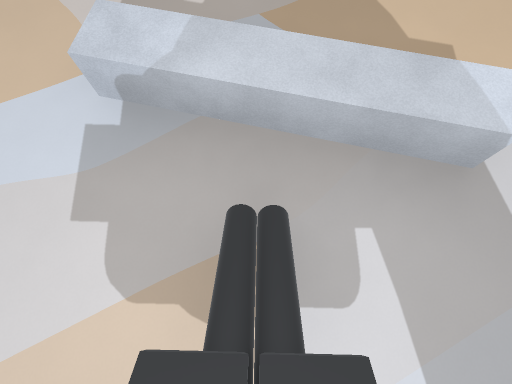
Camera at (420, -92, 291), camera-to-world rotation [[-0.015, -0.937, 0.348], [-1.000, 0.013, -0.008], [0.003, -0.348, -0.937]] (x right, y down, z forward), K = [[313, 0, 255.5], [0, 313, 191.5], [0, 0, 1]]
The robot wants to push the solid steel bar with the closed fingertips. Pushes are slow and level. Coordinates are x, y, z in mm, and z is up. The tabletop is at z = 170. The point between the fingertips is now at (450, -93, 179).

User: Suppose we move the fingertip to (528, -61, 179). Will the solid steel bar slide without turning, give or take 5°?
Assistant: No.
